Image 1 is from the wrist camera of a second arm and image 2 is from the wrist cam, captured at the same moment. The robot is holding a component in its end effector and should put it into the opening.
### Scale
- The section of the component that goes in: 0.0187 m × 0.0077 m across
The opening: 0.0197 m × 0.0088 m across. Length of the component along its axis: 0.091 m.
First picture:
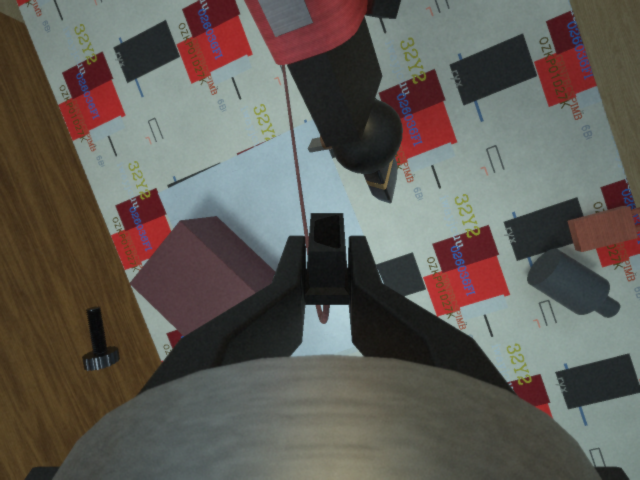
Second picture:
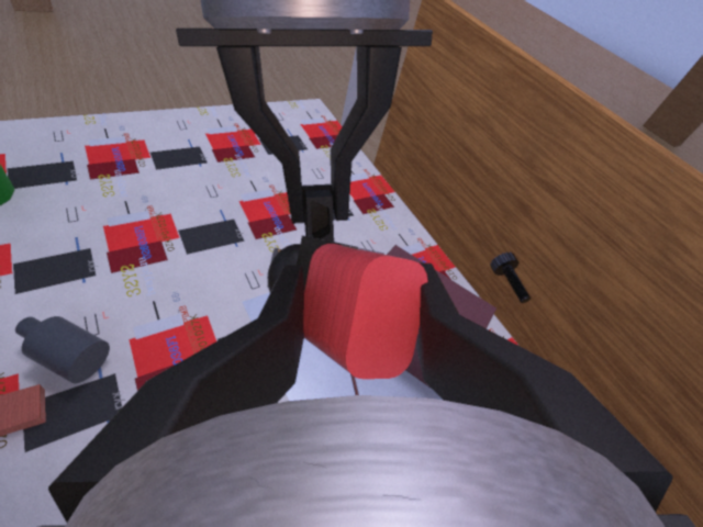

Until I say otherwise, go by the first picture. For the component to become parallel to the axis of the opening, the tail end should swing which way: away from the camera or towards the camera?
Away

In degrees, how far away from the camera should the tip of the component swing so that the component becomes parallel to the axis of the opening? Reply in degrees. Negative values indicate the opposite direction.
-13.5

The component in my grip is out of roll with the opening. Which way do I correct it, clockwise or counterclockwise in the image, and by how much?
Counterclockwise, by 18.7°.

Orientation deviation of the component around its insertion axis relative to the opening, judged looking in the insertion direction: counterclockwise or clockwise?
clockwise

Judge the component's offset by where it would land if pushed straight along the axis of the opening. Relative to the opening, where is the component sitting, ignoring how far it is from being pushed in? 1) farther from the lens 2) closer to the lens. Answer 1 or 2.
1

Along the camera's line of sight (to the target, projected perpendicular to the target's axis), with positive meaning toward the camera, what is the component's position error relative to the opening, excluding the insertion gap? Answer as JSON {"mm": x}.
{"mm": -21.6}

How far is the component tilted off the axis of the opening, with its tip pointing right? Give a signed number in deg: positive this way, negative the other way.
21.4
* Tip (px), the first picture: (387, 190)
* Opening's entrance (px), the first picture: (327, 230)
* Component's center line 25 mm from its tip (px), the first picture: (366, 135)
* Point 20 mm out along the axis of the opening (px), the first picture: (327, 176)
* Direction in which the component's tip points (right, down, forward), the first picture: [0.39, 0.63, 0.67]
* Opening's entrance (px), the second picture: (320, 221)
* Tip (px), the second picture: (275, 267)
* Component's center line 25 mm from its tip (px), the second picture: (296, 276)
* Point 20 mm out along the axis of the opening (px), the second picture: (324, 234)
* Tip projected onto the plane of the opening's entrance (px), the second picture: (275, 263)
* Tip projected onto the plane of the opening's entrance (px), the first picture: (385, 201)
